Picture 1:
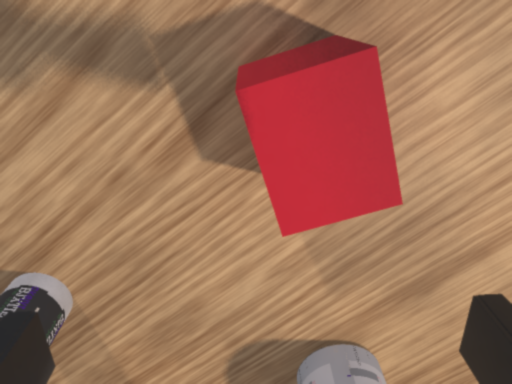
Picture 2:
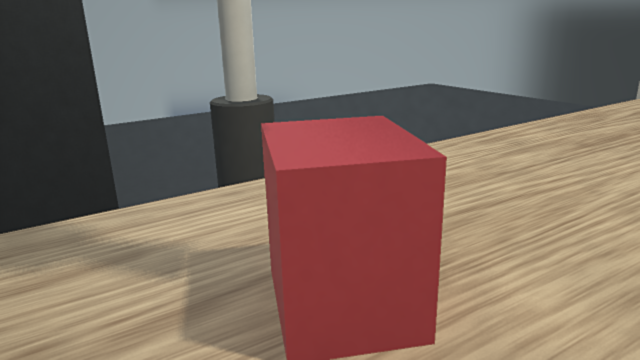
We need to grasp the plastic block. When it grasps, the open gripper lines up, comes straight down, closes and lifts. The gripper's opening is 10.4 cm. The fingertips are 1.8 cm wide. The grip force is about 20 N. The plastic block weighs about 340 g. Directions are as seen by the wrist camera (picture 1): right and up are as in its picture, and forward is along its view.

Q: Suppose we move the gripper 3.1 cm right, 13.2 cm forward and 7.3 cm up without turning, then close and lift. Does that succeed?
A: Yes.

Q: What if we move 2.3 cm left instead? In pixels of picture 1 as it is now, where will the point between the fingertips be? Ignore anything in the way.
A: (164, 331)

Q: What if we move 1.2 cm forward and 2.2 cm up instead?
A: (257, 236)

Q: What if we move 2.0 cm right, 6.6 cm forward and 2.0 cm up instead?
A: (305, 227)

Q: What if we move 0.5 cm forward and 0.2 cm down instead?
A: (255, 333)

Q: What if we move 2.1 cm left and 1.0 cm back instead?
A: (161, 348)

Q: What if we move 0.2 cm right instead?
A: (266, 331)
